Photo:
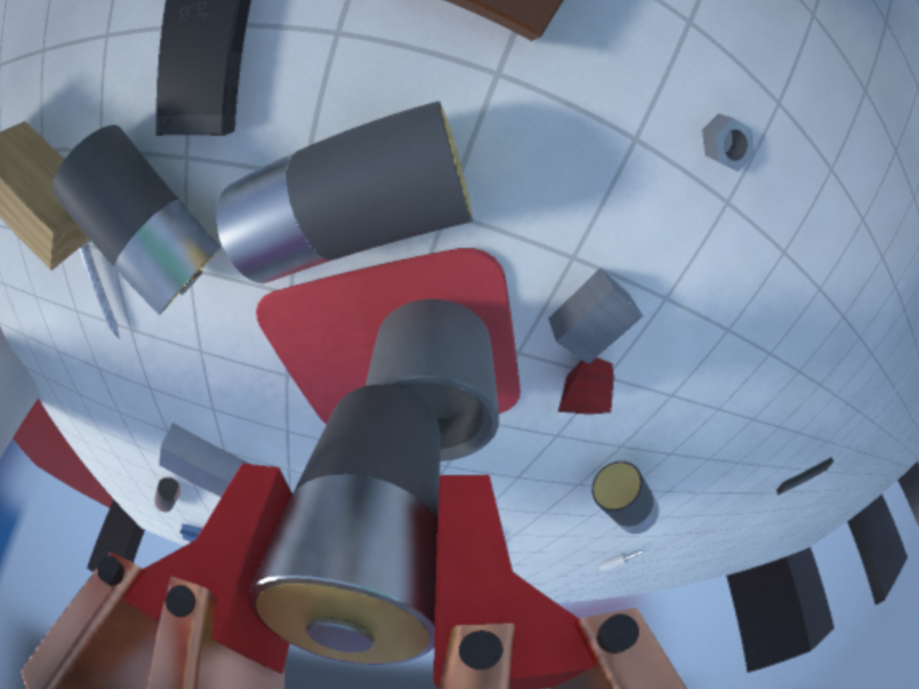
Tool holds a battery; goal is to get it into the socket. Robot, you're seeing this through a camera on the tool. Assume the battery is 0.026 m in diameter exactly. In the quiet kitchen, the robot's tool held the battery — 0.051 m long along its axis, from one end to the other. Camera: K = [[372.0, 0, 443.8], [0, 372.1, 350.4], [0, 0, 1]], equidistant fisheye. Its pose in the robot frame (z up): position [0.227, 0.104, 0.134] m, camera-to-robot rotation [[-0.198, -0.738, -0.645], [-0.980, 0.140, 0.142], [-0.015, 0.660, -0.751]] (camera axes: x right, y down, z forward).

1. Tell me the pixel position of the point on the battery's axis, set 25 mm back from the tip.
(366, 508)
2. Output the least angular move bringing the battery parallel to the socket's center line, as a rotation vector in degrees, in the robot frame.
[-5, -20, 0]
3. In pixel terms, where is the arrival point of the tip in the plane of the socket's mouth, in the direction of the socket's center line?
(387, 415)
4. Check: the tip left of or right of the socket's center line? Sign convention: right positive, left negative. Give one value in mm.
-10.5
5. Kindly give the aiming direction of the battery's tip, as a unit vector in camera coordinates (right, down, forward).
[-0.01, -0.35, 0.94]
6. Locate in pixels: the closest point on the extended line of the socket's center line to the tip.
(428, 443)
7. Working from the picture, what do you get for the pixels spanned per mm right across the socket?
4.0
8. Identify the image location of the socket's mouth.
(429, 426)
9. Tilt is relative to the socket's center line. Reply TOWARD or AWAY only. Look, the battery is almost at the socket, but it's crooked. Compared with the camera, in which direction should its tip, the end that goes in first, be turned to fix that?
TOWARD
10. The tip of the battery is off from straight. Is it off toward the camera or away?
away
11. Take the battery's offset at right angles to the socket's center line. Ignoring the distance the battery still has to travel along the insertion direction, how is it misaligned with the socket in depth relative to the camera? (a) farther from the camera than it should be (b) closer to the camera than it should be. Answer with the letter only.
b
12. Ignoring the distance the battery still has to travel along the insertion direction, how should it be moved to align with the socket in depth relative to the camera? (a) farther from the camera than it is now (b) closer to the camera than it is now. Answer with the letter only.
a
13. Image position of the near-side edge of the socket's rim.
(435, 389)
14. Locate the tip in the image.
(384, 433)
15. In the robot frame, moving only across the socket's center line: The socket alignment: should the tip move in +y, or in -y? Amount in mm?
9.1 mm -y
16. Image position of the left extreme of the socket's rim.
(374, 420)
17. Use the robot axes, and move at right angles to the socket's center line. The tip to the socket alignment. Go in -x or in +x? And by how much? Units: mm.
5.8 mm -x
